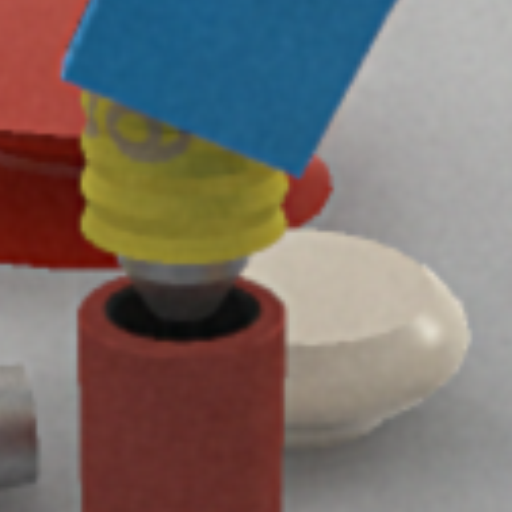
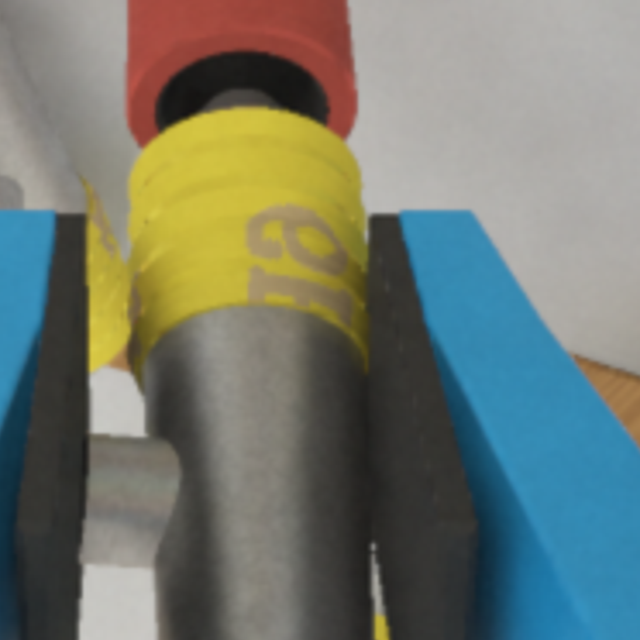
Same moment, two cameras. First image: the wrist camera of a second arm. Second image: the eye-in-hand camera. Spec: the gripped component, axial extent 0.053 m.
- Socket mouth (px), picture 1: [182, 308]
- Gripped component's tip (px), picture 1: [182, 306]
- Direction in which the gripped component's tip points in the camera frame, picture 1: [-0.07, 0.88, 0.47]
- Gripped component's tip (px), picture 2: [241, 114]
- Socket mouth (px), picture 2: [241, 113]
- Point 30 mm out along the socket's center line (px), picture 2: [254, 432]
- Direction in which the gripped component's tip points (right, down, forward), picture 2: [-0.01, -0.67, 0.74]
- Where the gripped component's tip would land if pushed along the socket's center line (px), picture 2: [241, 113]
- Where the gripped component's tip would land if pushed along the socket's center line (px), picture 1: [182, 308]
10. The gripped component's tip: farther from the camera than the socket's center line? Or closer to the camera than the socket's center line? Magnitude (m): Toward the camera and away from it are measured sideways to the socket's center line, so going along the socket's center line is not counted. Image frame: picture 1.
0.0000 m
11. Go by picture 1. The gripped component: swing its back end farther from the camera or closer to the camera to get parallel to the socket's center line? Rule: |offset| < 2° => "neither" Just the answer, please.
neither
